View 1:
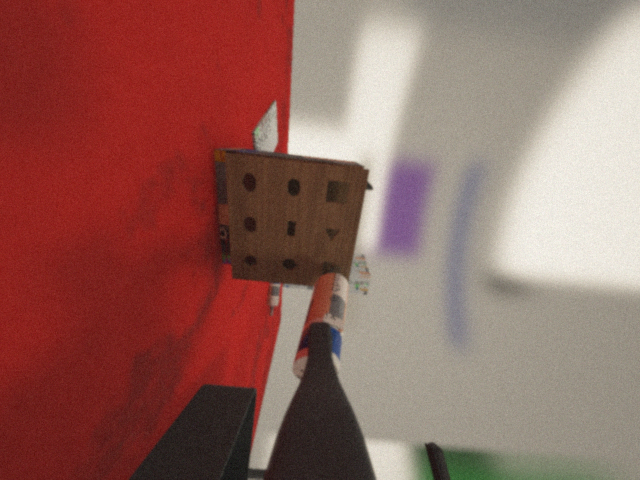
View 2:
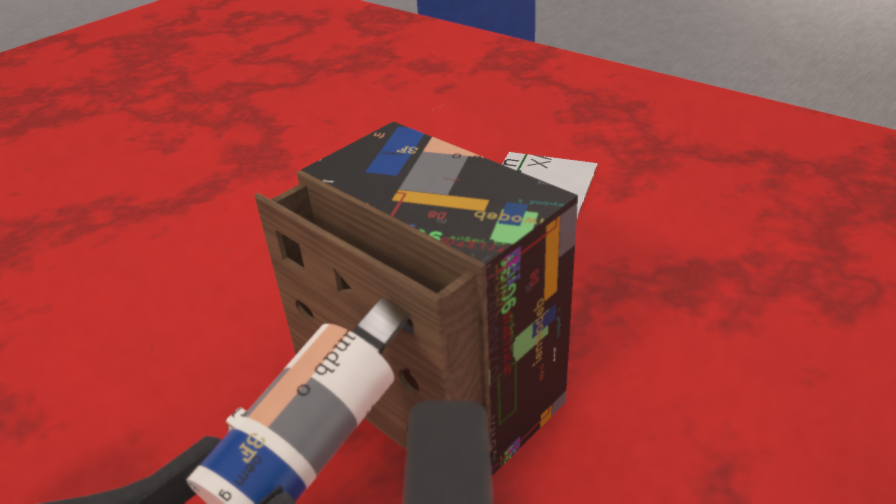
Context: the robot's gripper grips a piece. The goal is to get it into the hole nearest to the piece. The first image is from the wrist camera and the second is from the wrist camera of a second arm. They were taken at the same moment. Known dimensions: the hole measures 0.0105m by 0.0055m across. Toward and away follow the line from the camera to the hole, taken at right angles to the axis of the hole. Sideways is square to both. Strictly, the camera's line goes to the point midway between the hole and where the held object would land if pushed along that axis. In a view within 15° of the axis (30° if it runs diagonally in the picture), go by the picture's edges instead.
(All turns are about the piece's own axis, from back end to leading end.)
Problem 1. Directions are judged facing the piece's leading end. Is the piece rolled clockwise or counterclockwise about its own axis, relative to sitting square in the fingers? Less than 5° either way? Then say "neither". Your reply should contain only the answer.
counterclockwise

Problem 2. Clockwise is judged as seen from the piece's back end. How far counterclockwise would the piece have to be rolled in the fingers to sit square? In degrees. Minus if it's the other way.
28
